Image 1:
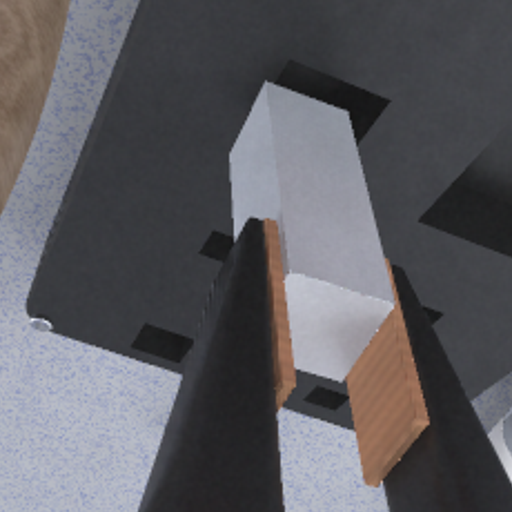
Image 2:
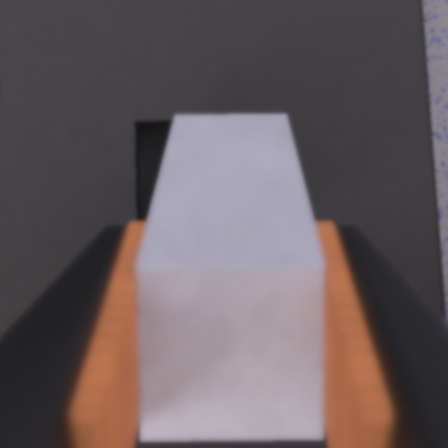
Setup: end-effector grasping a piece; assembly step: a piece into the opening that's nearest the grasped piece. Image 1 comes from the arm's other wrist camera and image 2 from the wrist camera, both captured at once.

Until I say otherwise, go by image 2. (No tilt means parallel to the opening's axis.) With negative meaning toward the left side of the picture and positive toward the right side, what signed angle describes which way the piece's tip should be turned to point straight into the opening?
-3°
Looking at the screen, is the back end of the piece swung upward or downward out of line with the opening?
downward
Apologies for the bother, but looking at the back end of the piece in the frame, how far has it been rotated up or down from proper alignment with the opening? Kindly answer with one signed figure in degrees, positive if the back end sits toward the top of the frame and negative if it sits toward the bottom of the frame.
-19°
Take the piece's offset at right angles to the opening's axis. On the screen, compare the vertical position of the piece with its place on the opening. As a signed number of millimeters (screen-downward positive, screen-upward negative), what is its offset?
-2.4 mm
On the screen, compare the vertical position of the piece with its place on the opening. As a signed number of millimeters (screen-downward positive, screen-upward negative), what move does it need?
+2.4 mm
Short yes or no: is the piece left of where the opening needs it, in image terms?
No
